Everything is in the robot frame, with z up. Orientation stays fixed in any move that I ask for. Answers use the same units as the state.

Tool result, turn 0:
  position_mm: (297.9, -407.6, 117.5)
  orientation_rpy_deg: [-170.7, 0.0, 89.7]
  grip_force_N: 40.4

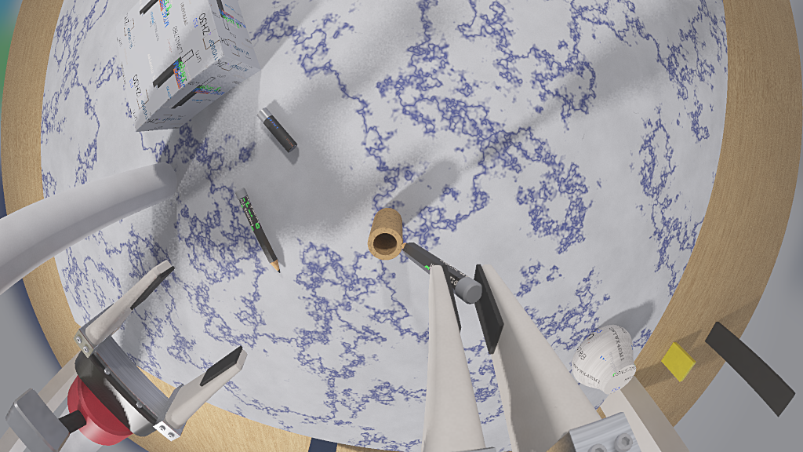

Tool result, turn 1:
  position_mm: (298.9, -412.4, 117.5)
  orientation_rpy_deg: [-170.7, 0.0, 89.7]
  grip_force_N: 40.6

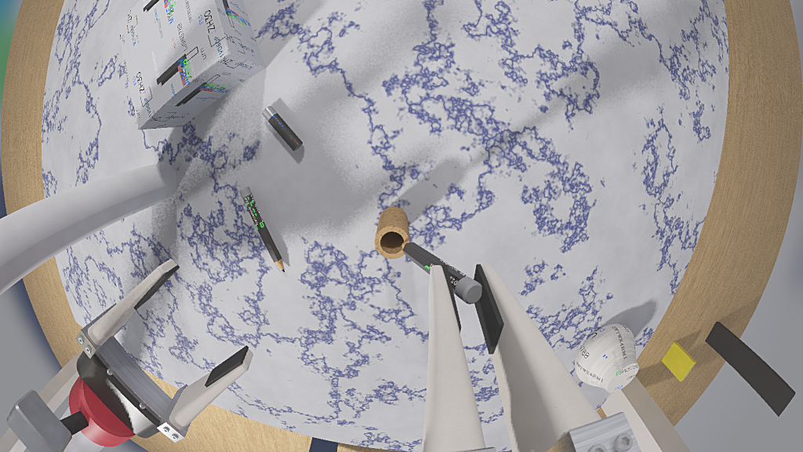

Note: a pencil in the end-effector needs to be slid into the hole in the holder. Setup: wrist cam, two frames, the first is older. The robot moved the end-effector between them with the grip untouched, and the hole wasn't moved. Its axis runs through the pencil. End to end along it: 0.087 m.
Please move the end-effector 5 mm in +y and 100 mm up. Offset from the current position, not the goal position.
(0.0, 5.0, 100.0)
